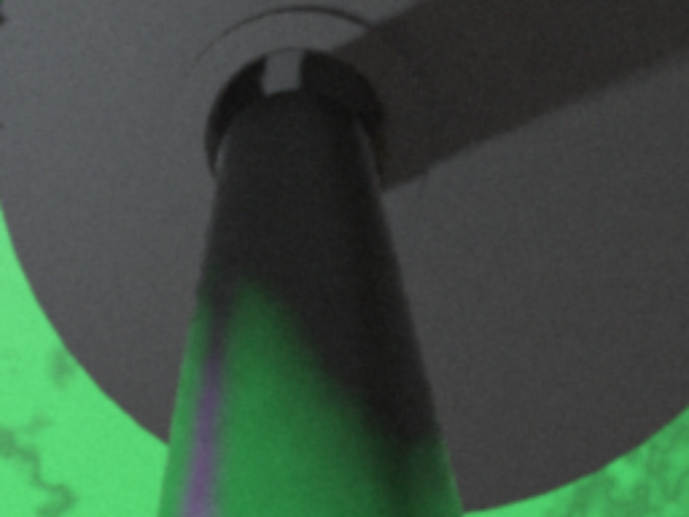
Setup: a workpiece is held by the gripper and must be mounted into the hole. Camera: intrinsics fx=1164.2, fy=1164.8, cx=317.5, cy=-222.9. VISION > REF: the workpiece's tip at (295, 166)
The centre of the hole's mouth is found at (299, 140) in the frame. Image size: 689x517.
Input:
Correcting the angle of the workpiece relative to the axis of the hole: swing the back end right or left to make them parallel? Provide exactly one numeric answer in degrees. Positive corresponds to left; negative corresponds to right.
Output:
2
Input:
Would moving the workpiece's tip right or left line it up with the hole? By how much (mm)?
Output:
Right, 0.6 mm
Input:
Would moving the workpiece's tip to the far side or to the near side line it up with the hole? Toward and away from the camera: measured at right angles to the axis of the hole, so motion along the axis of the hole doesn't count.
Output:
Near side
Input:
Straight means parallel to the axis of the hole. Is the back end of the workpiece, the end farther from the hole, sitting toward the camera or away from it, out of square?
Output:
Toward the camera
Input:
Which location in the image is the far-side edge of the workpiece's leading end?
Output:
(291, 244)
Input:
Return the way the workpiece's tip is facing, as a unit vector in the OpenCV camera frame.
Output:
[-0.03, 0.01, 1.00]
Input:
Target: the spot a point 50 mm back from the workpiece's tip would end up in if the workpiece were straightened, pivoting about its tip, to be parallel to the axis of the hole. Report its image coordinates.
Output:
(287, 303)
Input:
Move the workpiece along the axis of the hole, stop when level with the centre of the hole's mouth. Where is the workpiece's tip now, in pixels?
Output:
(296, 149)
